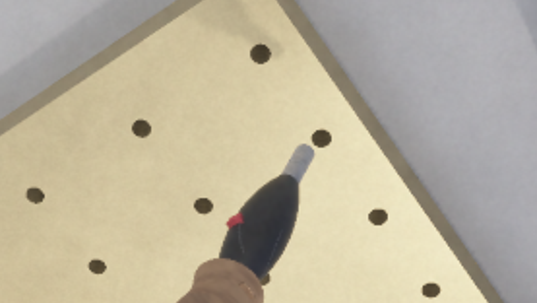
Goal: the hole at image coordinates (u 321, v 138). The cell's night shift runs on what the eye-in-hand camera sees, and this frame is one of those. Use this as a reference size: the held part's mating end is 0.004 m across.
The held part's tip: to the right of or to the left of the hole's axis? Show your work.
Tip at [305, 152], hole at [321, 138]
Gap along the axis ≈ 23.7 mm
Pushed straight in, it lands at [306, 101]
Its miss has a component of 15.2 px to the left
Scale that way ≈ 4.6 px/mm
Offset = 15.2 / 4.6 = 3.3 mm
So: Left
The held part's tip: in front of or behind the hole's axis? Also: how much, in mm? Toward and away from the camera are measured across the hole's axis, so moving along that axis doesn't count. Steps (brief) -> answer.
Tip at [305, 152], hole at [321, 138]
Gap along the axis ≈ 23.7 mm
Pushed straight in, it lands at [306, 101]
Its miss has a component of 36.7 px toward the viewer
Scale that way ≈ 4.13 px/mm
Offset = 36.7 / 4.13 = 8.9 mm
So: 8.9 mm in front
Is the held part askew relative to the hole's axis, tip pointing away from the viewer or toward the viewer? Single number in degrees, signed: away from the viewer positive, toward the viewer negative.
-2
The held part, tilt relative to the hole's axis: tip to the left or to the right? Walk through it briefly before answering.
Tip at [305, 152]
30 mm back along its center line: [258, 235]
If it were straight, that would be at [302, 233]
The difference has a component of 44.0 px to the left
At about 5.8 px/mm, that's 44.0 / 5.8 = 7.6 mm
Its back end leans asin(7.6 / 30) = 15° that way, so its tip points to the right
So: Right
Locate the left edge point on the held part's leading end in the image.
[295, 150]
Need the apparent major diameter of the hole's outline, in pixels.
21
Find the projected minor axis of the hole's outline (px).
18
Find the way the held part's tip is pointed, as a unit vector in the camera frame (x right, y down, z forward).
[0.37, -0.51, 0.77]
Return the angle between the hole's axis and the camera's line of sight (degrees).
27
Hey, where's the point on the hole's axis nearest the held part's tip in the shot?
[321, 191]
